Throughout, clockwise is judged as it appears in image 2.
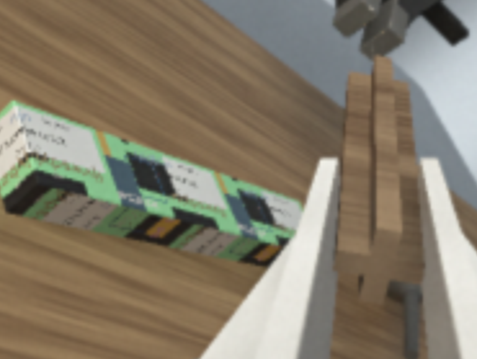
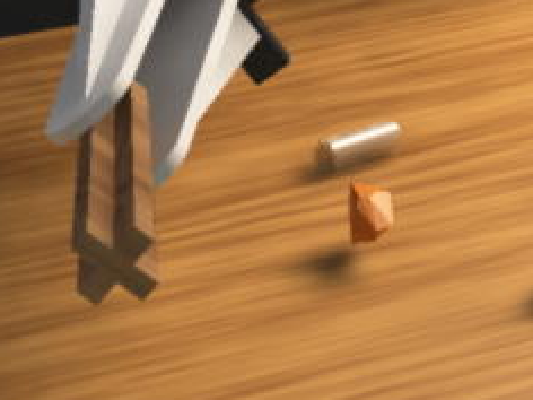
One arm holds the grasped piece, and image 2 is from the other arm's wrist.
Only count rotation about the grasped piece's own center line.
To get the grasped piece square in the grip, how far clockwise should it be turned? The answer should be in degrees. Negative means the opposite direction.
12
